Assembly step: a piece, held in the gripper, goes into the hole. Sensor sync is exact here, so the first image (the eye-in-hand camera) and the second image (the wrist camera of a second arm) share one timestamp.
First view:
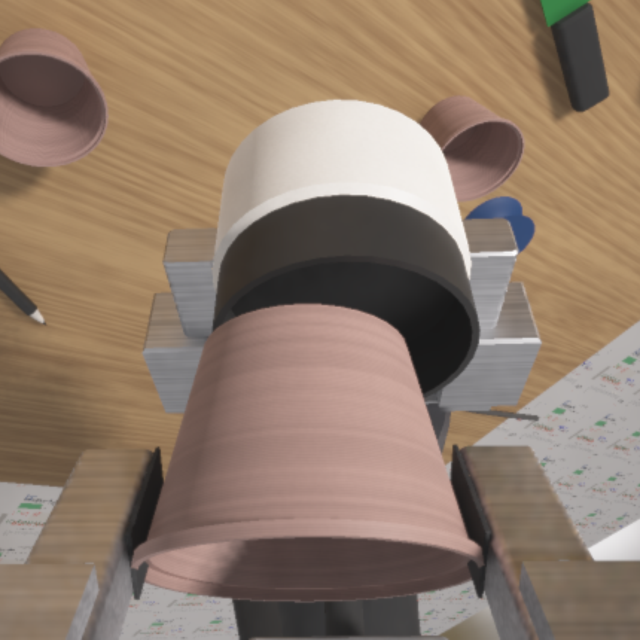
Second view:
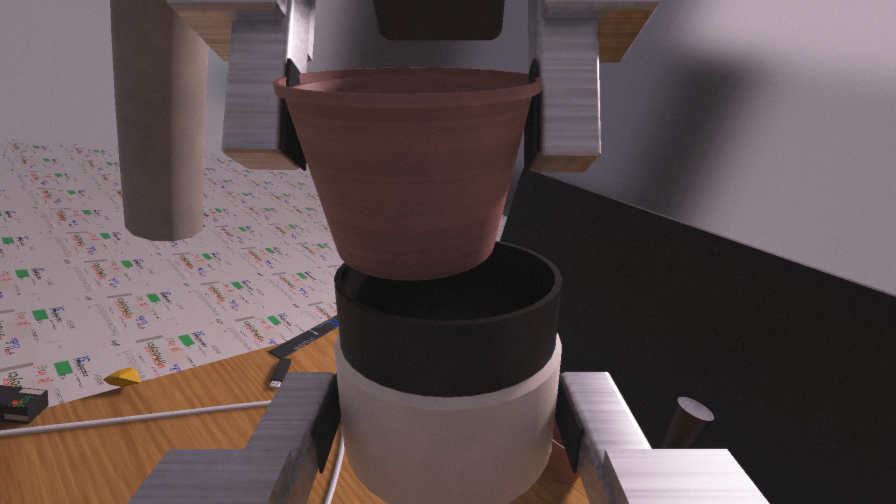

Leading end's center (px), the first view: (304, 357)
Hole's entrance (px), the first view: (344, 348)
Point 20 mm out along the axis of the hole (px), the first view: (349, 435)
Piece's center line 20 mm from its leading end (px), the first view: (306, 459)
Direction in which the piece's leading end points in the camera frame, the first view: [0.00, -0.81, 0.58]
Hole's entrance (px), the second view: (447, 269)
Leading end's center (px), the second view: (416, 240)
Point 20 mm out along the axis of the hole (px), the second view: (447, 190)
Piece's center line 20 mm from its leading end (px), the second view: (413, 163)
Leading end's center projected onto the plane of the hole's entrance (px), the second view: (417, 262)
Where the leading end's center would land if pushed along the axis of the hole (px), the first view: (304, 333)
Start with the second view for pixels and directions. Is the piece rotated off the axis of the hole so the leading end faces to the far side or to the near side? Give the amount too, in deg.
Far side, 8°
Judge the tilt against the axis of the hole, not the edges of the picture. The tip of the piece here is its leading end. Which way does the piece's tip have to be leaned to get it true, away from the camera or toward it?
Toward
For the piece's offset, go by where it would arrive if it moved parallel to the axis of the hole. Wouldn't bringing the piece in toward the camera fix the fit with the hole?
Yes
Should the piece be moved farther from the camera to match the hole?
No
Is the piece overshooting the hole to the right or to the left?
left
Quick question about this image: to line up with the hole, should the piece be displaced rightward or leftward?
It should be displaced rightward.
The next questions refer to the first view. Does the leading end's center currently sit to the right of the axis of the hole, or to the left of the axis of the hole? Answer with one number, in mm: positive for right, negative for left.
-8.0
